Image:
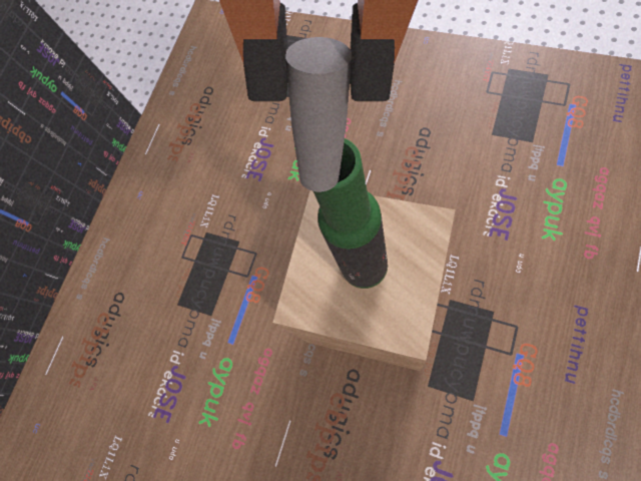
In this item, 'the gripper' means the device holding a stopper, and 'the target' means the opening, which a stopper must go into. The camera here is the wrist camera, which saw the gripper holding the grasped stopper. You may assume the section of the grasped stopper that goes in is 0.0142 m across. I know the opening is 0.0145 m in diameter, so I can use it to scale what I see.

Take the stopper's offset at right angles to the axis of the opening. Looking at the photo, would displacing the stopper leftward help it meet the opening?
No
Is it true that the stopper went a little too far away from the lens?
No
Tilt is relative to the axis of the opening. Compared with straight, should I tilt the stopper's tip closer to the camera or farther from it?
Farther from the camera.
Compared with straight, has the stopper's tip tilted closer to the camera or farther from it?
Closer to the camera.
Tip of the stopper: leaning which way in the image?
Left
